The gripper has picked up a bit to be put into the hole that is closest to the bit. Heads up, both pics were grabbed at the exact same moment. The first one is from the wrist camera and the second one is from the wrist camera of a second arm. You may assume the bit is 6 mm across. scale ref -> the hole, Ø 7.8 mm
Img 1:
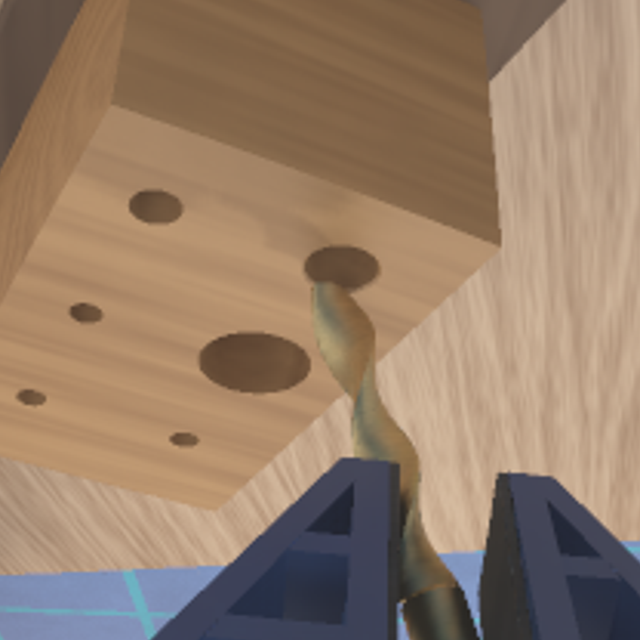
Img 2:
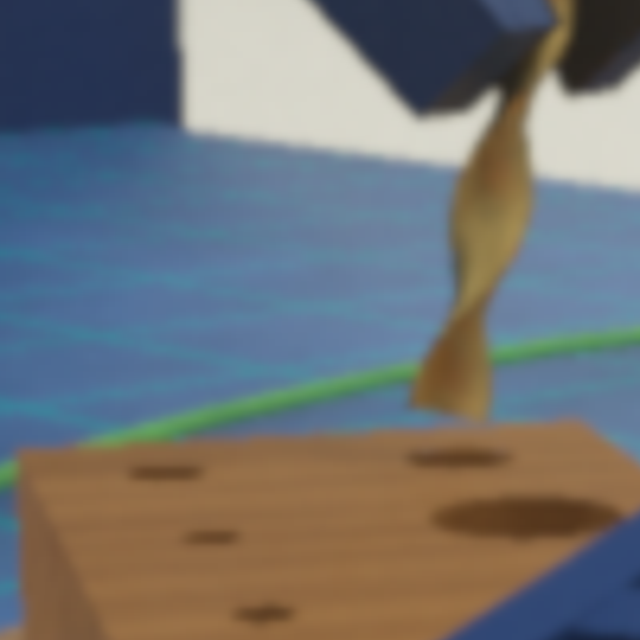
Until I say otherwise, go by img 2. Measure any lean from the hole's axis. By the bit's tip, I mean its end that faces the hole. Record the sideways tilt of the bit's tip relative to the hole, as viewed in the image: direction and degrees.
Left, 12°
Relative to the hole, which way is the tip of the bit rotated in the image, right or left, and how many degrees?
Left, 12 degrees
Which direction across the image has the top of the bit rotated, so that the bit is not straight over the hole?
Right
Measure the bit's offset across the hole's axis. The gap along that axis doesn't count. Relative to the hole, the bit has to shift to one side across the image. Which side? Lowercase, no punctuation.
right
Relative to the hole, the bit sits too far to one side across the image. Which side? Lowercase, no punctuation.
left
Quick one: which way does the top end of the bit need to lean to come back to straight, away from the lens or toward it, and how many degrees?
Toward the lens, 11°
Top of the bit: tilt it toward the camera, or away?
Toward
